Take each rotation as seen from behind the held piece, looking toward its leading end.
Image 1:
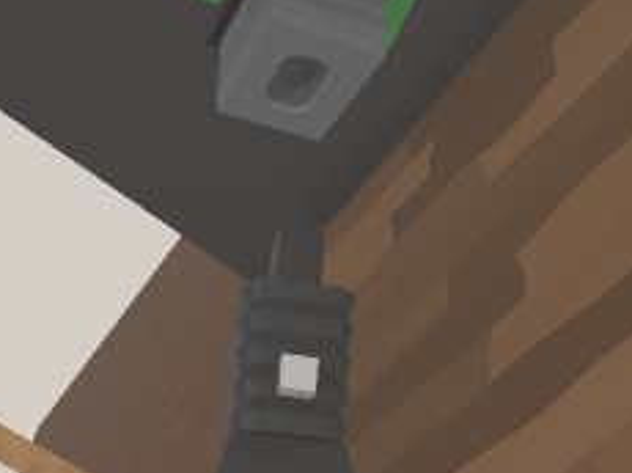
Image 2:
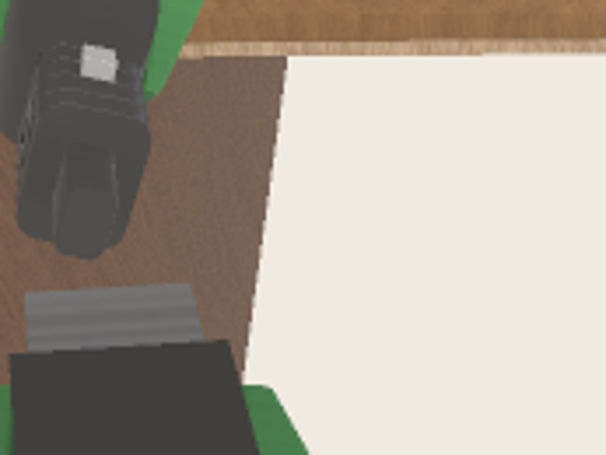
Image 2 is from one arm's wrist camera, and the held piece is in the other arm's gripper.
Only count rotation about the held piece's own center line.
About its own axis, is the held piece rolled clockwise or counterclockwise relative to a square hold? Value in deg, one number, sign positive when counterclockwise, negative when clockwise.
-7.6
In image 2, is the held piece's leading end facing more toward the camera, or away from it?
Toward
